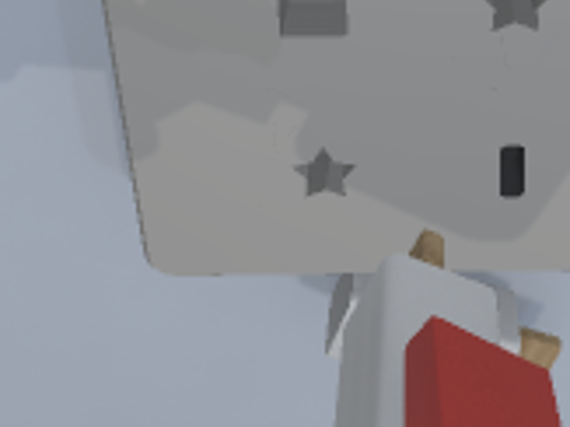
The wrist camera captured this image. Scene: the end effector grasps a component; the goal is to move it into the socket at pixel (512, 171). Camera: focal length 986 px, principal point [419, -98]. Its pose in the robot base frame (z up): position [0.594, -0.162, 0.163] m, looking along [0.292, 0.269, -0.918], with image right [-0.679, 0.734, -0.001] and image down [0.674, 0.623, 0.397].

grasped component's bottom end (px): [419, 256]
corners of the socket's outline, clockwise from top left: [500, 145], [525, 145], [523, 197], [499, 197]
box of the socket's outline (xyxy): [499, 145, 525, 197]
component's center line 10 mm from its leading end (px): [419, 307]
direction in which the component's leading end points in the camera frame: [0.00, -0.37, 0.93]
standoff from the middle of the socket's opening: 30 mm
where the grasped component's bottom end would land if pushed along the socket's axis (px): [419, 133]
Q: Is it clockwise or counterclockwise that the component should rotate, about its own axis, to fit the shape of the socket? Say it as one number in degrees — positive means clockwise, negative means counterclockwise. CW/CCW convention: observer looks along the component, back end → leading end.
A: -26
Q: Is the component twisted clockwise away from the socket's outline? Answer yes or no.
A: Yes
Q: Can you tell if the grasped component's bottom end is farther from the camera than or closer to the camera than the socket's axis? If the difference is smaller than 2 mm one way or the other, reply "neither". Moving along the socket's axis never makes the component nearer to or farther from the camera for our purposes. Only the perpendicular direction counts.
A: closer
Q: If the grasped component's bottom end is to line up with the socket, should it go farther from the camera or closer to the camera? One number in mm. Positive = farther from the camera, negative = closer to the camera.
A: +10
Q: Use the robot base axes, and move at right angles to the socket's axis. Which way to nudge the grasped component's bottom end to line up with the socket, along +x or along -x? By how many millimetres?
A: 5 mm -x
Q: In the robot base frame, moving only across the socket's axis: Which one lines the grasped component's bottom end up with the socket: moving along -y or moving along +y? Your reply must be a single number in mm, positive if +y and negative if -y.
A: +18
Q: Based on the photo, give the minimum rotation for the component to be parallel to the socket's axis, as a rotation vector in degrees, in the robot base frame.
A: [-1, 1, 0]
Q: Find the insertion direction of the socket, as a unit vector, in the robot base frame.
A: [0.00, 0.00, -1.00]
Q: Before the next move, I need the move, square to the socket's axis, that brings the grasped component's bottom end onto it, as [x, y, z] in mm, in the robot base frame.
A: [-5.1, 17.9, 0.0]
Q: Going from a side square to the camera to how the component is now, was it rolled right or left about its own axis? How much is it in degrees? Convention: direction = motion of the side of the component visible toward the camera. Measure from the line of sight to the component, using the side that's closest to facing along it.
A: 25° right
